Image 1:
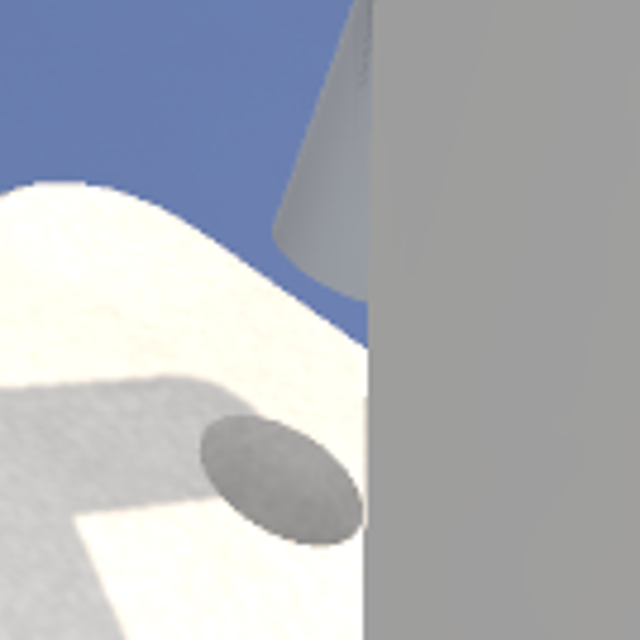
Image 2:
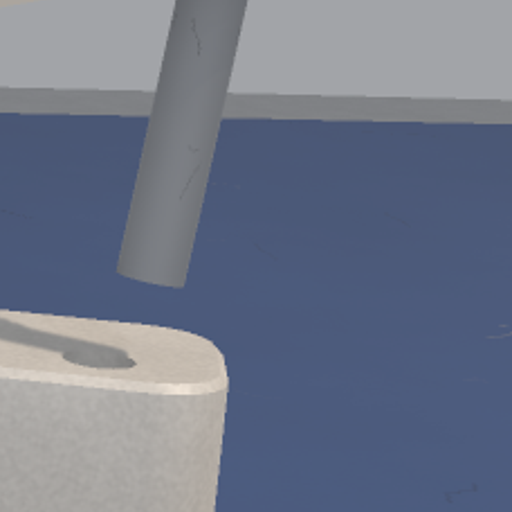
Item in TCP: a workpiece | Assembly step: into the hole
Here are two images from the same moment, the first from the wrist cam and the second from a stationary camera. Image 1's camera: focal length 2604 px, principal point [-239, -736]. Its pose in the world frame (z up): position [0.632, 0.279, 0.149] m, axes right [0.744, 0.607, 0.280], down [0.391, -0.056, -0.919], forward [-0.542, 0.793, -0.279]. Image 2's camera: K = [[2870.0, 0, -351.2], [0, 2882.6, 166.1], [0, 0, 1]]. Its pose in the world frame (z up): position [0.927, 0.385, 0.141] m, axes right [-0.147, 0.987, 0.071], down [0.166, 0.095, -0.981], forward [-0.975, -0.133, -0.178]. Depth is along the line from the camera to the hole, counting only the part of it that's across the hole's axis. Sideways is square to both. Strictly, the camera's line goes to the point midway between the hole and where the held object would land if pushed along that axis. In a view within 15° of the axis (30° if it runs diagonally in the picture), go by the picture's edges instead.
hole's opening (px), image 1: [281, 478]
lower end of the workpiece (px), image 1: [346, 259]
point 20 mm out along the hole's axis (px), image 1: [422, 146]
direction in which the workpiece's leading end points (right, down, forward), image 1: [-0.29, 0.95, 0.15]
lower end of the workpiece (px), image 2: [150, 278]
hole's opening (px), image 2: [99, 359]
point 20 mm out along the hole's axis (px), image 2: [116, 187]
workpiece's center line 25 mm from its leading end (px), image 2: [197, 63]
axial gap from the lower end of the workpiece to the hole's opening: 9.4 mm
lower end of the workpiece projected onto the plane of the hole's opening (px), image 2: [141, 359]
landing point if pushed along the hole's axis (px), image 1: [283, 408]
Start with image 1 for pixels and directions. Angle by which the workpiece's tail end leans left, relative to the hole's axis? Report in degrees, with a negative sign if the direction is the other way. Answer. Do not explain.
+3
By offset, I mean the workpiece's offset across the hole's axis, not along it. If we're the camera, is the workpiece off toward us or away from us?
away from us
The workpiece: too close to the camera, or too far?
Too far
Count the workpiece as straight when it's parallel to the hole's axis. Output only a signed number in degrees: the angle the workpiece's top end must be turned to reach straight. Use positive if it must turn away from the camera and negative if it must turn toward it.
-7
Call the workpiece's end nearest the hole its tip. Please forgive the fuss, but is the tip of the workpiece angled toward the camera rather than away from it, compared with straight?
Yes
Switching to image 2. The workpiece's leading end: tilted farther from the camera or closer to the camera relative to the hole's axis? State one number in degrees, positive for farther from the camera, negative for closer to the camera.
-4
